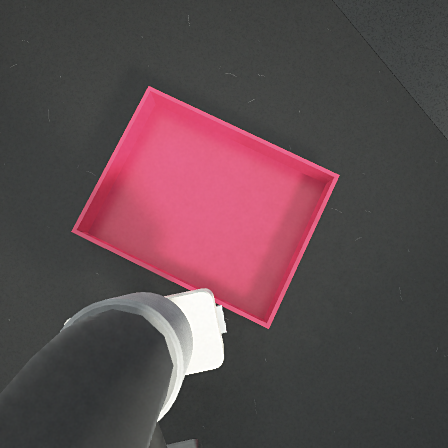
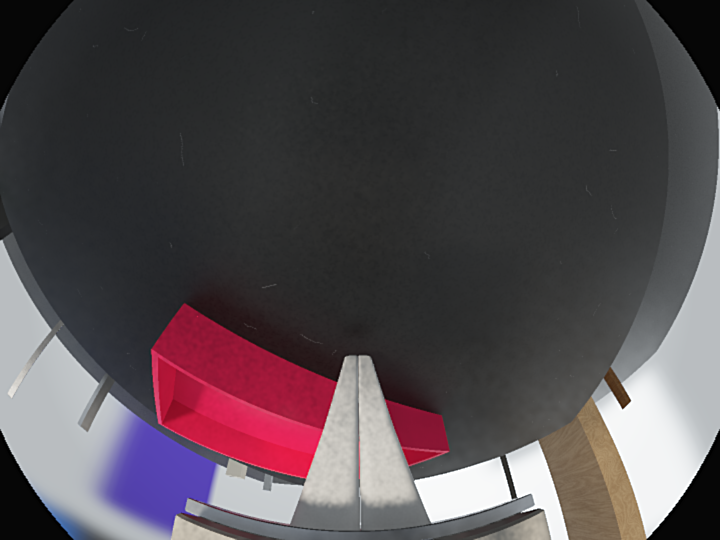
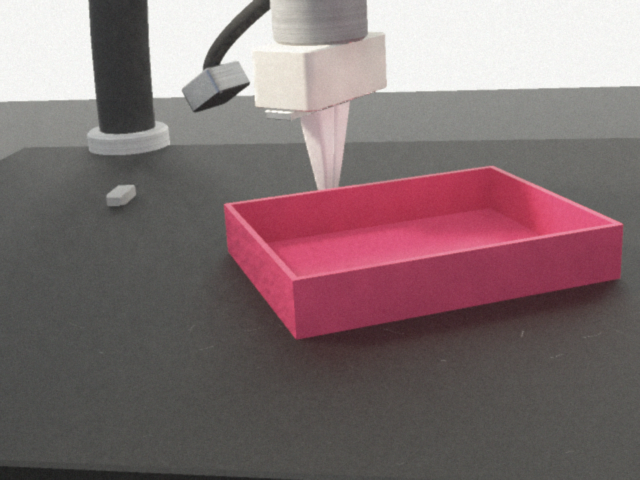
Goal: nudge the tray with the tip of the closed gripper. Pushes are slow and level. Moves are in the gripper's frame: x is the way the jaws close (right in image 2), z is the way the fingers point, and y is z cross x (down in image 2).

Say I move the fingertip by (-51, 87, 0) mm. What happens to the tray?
It slides along with almost no turn.
